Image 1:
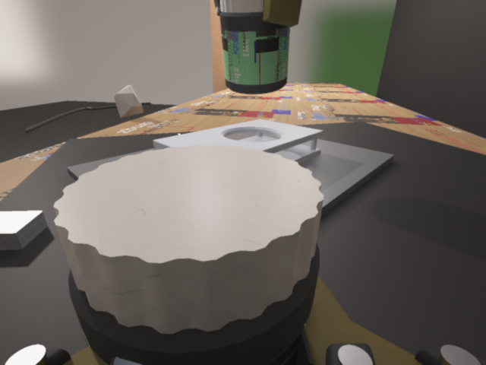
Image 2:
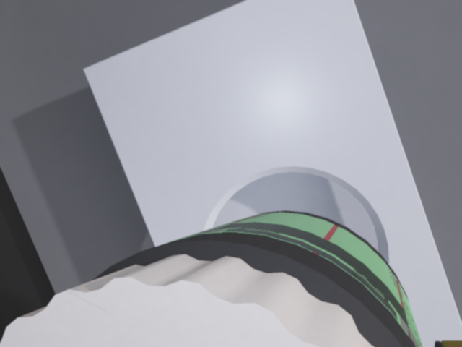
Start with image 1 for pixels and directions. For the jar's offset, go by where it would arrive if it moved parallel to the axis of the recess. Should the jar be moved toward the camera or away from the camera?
away from the camera
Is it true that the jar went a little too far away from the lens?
No
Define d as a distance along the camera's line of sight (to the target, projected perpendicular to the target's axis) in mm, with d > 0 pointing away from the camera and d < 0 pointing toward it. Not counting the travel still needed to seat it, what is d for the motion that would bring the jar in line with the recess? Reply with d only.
1
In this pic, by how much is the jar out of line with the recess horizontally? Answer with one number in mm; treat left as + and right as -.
-2 mm
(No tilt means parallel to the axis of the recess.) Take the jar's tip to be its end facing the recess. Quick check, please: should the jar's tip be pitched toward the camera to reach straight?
Yes
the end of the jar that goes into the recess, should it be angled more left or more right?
left
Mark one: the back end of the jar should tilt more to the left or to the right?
right
